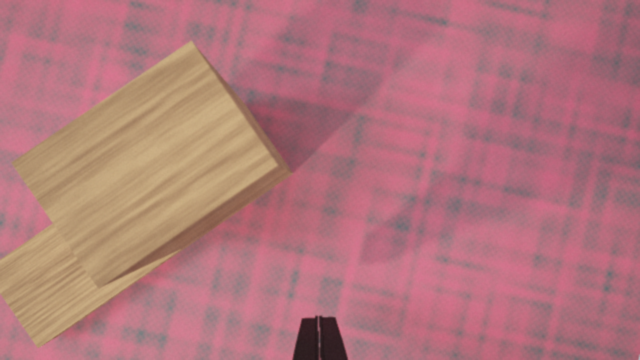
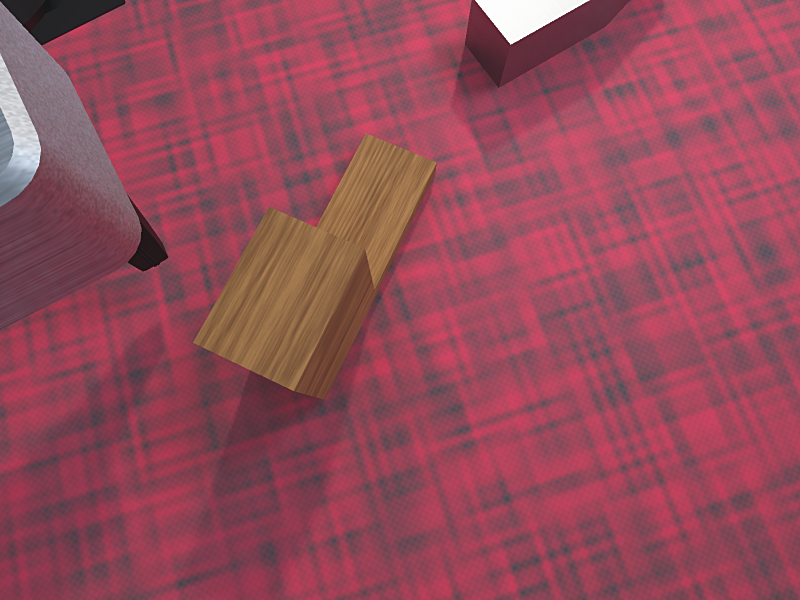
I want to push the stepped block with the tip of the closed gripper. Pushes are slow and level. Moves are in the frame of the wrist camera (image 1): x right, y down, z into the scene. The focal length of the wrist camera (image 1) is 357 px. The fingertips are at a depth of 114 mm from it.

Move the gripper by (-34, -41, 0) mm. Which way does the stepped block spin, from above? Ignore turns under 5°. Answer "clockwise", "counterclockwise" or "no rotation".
counterclockwise

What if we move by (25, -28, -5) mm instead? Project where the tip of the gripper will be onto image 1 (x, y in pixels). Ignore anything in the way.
(399, 240)

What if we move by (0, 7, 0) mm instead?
(318, 348)
